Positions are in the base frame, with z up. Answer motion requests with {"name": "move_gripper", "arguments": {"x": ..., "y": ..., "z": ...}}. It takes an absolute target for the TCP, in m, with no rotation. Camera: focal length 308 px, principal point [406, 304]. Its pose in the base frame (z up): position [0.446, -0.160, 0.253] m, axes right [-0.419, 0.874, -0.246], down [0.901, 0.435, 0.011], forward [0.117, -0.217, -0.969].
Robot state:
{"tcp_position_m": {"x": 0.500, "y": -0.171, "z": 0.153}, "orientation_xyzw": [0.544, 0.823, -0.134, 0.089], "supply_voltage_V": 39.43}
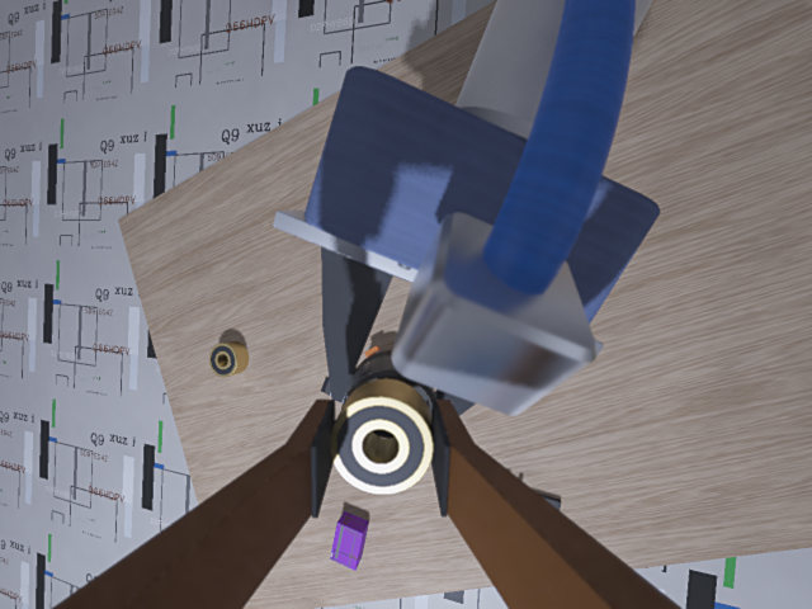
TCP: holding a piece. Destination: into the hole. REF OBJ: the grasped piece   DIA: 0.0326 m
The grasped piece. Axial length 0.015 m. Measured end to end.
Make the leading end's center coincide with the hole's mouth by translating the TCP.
{"name": "move_gripper", "arguments": {"x": 0.501, "y": -0.171, "z": 0.145}}
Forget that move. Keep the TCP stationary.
{"name": "move_gripper", "arguments": {"x": 0.500, "y": -0.171, "z": 0.153}}
